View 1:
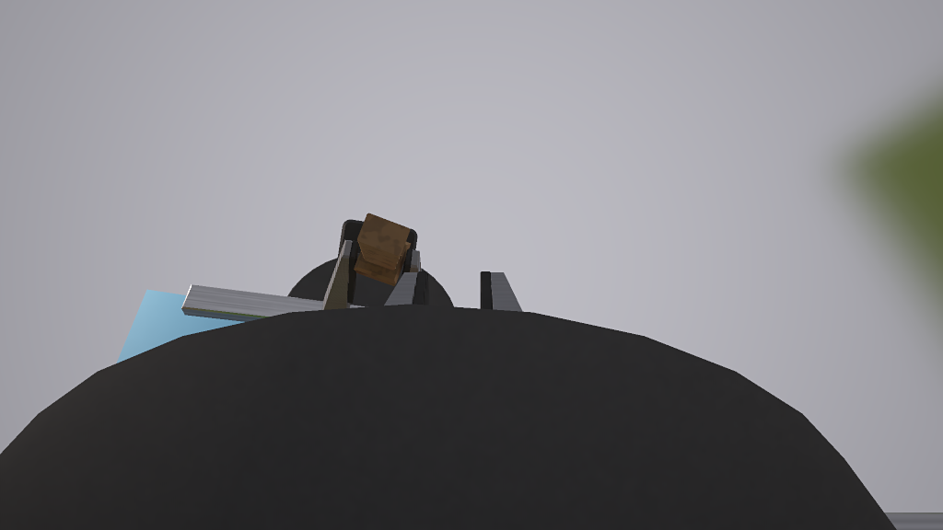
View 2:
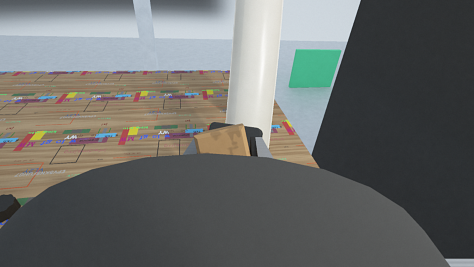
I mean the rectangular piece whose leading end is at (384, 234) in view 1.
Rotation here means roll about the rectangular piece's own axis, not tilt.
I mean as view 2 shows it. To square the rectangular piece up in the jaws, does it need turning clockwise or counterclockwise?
Clockwise
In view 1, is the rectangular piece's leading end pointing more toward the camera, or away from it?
Toward
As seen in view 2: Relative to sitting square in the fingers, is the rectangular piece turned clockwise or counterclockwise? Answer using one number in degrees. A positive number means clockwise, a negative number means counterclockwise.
-12
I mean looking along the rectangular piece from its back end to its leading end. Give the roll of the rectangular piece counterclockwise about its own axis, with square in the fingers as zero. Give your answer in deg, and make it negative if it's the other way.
12
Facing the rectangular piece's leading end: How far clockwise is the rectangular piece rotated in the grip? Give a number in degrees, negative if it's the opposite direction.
12
